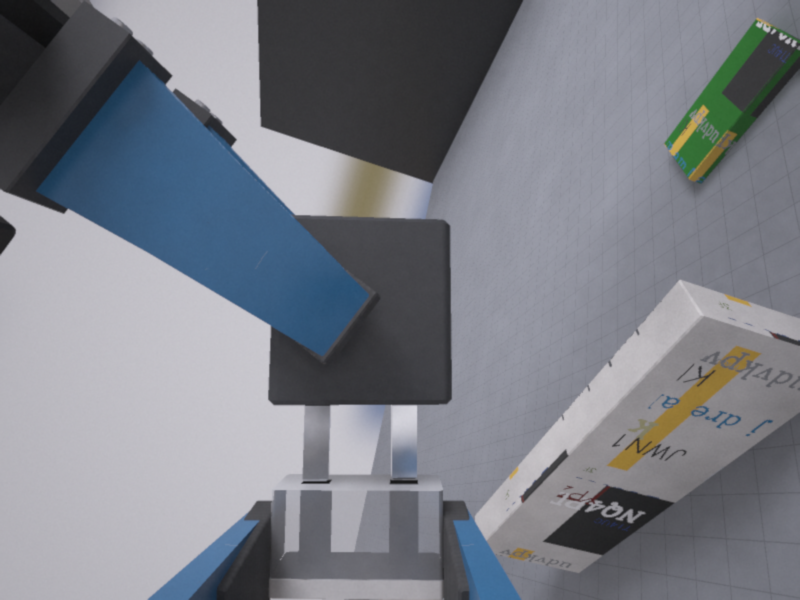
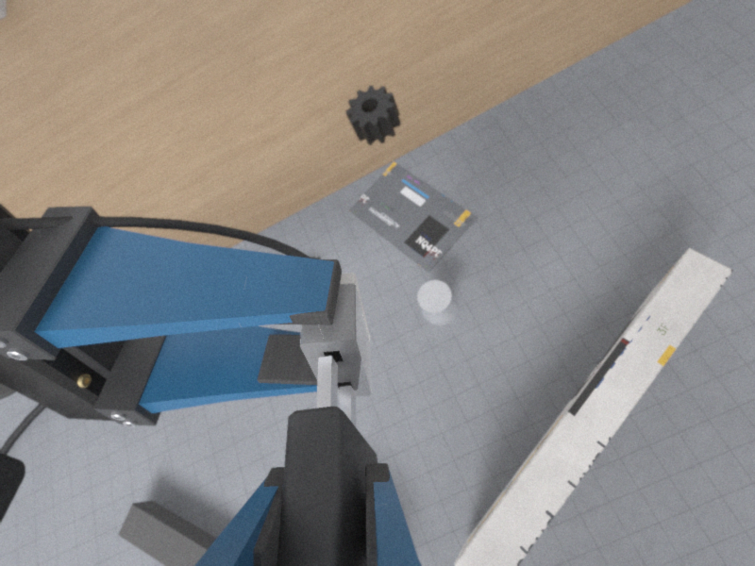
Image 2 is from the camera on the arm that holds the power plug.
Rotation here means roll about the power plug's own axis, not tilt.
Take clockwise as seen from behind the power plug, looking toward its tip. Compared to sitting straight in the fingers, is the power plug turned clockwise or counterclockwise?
counterclockwise
